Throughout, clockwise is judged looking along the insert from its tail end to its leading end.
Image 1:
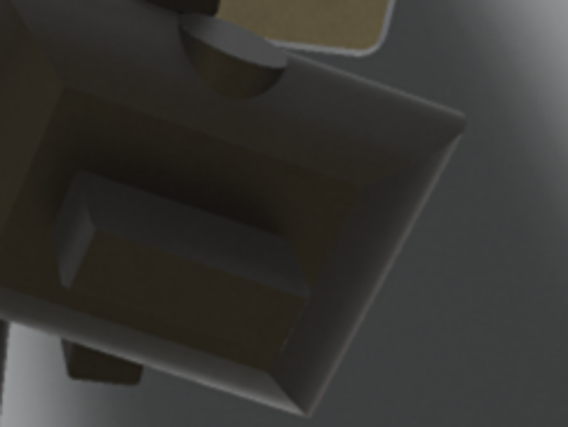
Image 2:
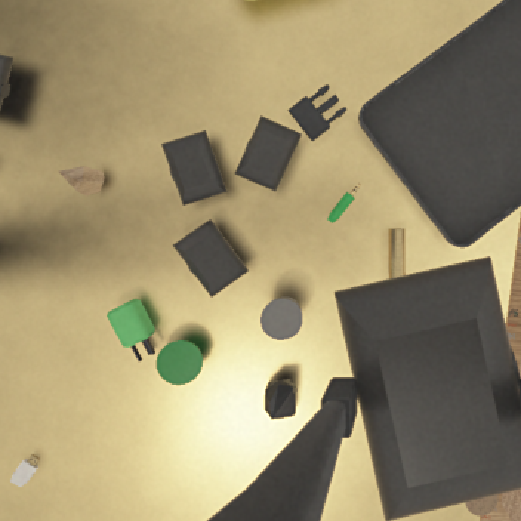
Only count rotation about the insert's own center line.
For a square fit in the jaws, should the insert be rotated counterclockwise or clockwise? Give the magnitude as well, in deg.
Clockwise, 12.5°
